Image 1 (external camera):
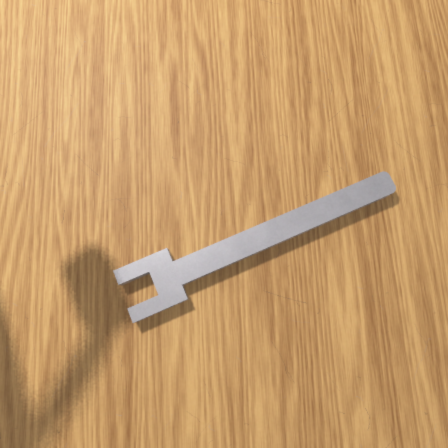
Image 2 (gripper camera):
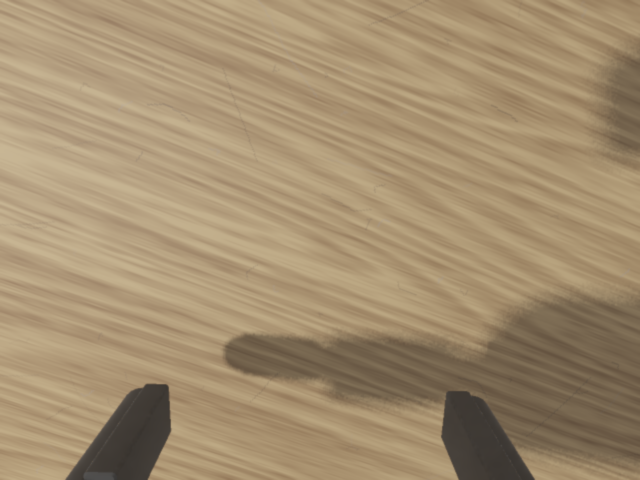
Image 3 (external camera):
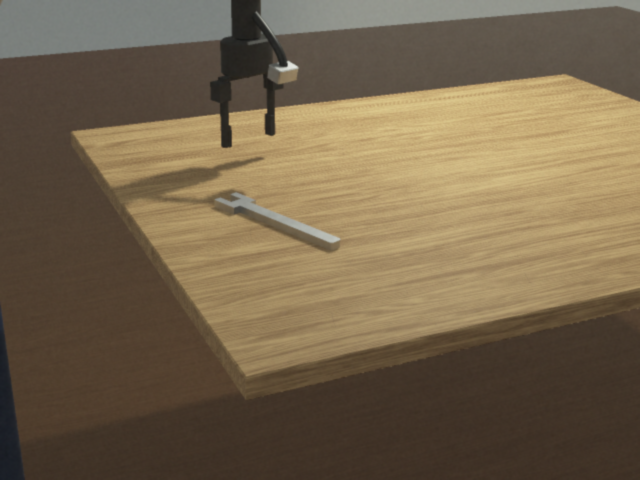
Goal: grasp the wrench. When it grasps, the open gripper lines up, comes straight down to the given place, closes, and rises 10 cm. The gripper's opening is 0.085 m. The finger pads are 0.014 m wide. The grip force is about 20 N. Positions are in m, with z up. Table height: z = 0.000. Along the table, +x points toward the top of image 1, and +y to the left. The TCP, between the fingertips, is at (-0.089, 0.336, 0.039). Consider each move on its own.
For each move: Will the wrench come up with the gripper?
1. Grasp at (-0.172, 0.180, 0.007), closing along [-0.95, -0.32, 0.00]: No.
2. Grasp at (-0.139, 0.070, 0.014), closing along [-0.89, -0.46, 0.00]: No.
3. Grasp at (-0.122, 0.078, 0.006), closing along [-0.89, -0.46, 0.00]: Yes.
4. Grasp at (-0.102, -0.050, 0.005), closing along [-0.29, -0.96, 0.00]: No.
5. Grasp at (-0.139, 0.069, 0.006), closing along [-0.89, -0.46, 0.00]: Yes.
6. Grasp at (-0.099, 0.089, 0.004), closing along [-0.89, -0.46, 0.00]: No.
